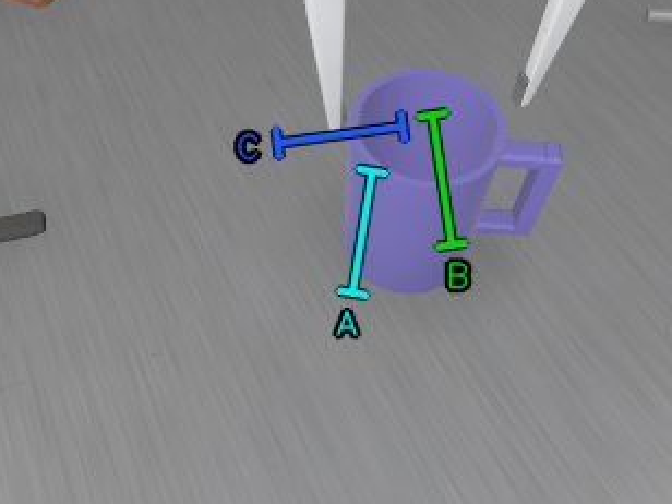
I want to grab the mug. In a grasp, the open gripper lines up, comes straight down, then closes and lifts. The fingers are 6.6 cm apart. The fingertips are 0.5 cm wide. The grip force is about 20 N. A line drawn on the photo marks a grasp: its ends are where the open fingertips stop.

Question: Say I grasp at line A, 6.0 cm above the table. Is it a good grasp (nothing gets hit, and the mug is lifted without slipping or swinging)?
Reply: Yes.
